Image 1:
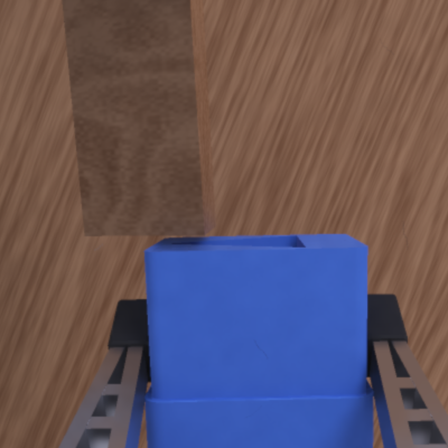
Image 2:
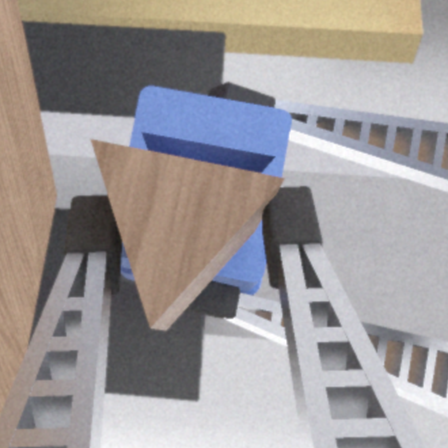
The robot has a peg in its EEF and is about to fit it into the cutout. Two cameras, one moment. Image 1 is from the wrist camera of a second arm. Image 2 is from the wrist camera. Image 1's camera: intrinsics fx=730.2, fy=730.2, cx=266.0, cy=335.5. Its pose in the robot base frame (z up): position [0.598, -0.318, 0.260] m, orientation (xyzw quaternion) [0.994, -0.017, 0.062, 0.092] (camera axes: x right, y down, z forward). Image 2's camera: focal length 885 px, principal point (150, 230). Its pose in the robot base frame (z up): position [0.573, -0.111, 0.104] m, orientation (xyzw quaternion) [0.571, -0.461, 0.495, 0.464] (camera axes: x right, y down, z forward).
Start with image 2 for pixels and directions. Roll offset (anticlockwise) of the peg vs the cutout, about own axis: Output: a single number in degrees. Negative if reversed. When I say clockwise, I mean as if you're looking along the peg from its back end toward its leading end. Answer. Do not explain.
-1
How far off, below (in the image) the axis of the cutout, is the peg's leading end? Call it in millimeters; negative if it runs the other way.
18.6
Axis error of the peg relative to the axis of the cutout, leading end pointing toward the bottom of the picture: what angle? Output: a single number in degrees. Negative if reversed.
-1
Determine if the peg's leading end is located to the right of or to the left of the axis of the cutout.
Left
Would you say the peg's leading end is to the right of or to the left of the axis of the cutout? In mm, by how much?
4.8 mm left
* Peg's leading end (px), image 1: (168, 232)
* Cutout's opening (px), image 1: (255, 241)
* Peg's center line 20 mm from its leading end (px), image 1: (162, 138)
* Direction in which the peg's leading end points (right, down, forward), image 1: [0.05, 0.98, 0.20]
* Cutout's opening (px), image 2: (200, 182)
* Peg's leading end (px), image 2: (182, 255)
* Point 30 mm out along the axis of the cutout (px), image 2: (202, 154)
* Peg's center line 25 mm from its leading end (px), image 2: (180, 245)
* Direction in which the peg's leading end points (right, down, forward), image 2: [0.05, 0.12, 0.99]
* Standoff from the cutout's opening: 2.4 mm
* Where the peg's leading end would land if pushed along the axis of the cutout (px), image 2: (182, 256)
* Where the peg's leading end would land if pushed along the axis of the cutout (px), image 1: (169, 243)
